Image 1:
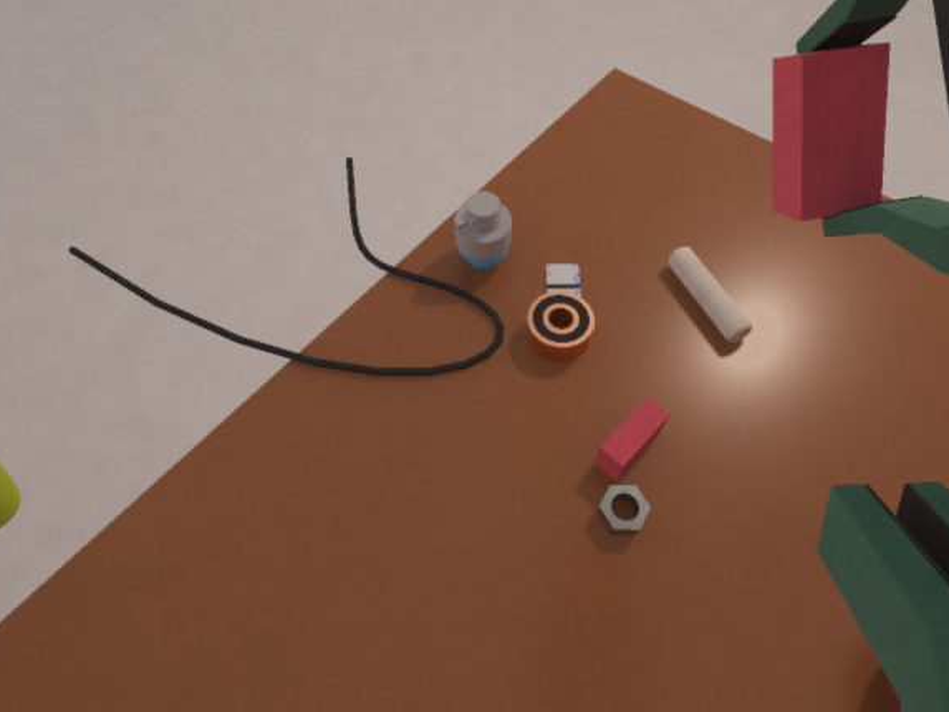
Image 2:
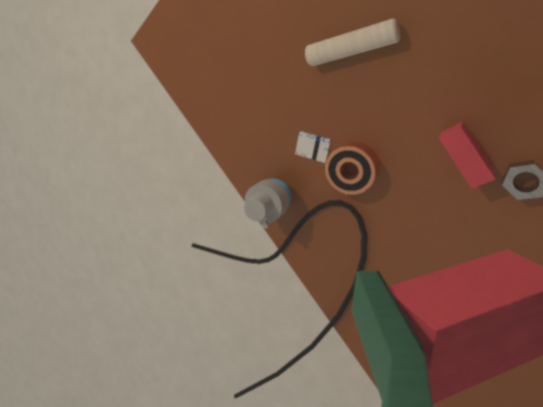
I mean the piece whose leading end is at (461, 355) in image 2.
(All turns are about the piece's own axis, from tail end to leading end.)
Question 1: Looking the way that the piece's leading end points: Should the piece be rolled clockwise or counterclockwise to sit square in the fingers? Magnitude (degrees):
19.4° clockwise
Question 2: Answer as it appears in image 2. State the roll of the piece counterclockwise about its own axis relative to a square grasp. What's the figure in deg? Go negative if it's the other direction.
+19.4
